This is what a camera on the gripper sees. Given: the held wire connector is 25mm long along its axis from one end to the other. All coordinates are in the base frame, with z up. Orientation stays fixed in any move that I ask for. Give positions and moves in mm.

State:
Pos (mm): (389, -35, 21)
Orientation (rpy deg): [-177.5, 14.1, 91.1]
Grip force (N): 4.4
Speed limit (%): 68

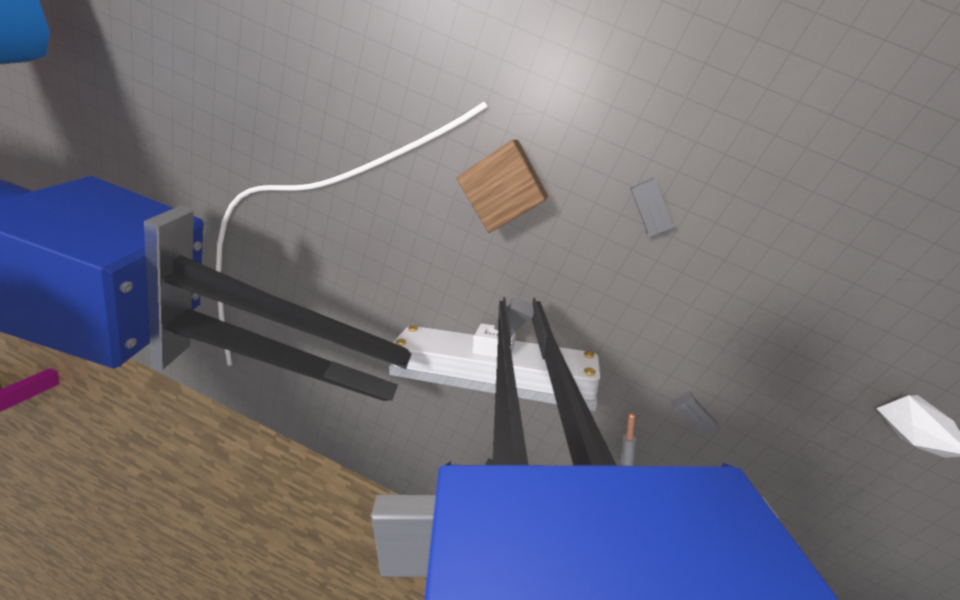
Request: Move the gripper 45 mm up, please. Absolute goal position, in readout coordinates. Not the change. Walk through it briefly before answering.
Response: Now at (389, -35, 21)
Move by (0, 0, 45)
x: 389 + 0 = 389
y: -35 + 0 = -35
z: 21 + 45 = 66
So: (389, -35, 66)
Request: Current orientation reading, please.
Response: [-177.5, 14.1, 91.1]
